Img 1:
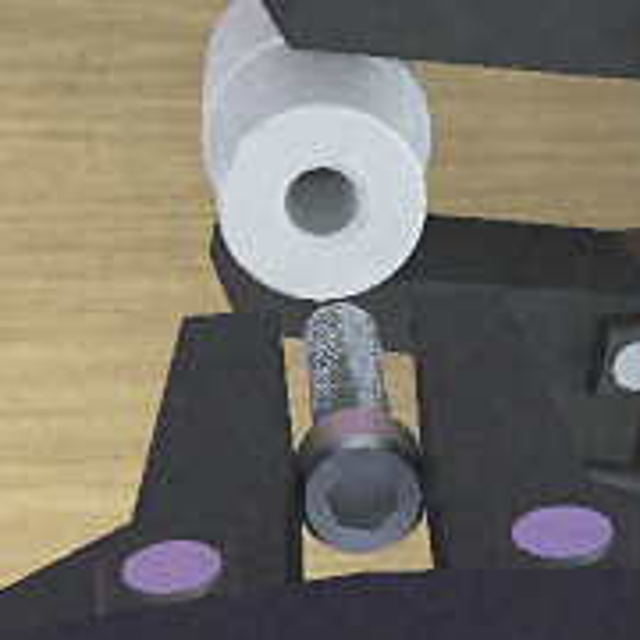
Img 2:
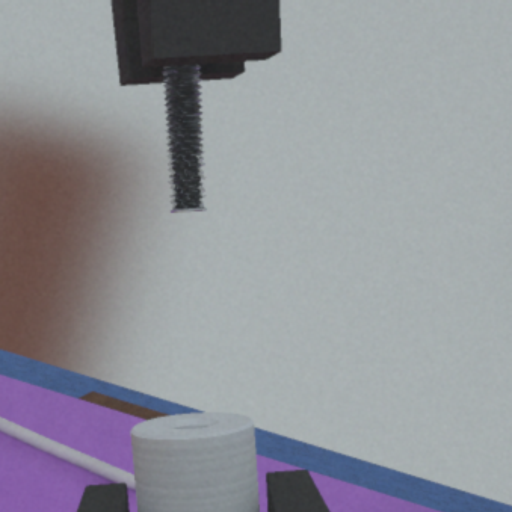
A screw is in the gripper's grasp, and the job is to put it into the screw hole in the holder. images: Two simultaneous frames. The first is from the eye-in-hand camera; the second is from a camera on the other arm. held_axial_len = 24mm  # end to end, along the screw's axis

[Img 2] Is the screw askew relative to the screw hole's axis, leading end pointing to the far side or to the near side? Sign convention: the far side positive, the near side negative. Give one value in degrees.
1
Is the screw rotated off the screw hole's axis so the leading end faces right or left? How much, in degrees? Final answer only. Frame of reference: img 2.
Left, 2°
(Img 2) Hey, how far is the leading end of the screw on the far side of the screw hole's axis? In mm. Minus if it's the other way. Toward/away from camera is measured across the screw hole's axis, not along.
-0.1
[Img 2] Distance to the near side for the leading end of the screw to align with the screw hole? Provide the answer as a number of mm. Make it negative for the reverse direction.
-0.1
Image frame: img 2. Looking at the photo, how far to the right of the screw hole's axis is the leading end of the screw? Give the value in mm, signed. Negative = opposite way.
1.7
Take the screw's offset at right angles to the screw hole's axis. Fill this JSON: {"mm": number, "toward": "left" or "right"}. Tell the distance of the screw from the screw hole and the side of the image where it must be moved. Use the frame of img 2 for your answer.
{"mm": 1.7, "toward": "left"}
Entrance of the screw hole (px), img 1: (321, 205)
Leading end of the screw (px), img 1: (340, 334)
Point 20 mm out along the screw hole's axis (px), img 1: (329, 309)
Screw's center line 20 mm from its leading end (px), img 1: (358, 467)
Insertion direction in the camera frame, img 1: [-0.01, -0.33, 0.94]
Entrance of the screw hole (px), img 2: (191, 423)
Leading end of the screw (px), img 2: (188, 211)
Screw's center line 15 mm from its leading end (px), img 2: (182, 91)
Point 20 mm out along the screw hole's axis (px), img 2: (180, 273)
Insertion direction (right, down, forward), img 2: [0.08, 0.98, 0.17]
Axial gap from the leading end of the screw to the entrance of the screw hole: 27.9 mm
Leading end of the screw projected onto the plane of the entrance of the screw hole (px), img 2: (204, 422)
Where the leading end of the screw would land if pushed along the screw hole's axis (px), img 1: (327, 186)
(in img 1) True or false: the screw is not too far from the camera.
True
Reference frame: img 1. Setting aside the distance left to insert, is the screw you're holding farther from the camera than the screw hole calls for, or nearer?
Nearer
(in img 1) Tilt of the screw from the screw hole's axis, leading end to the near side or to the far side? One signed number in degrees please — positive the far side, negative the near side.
1
